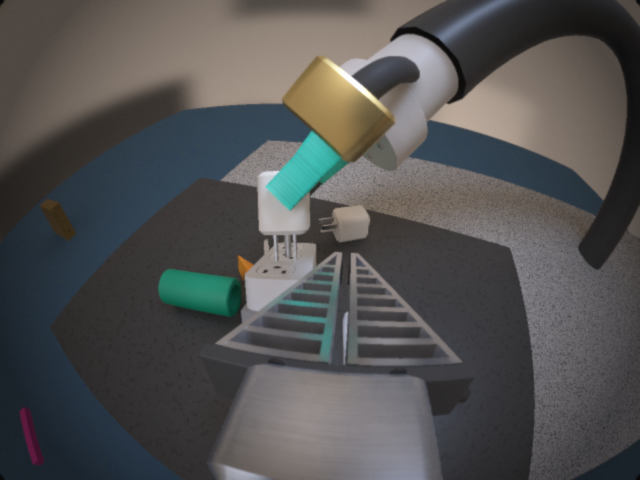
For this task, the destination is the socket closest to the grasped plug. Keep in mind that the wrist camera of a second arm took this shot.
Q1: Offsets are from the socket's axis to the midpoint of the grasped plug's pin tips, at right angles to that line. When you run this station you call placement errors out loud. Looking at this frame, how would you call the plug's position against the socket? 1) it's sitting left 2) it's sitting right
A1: 2

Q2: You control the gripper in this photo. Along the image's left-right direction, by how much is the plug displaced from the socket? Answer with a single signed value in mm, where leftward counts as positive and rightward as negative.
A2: -8.1 mm

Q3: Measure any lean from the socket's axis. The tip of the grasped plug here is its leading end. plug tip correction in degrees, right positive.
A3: -2

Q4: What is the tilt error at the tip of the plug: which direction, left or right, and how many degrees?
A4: Right, 2°

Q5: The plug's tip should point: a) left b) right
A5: a
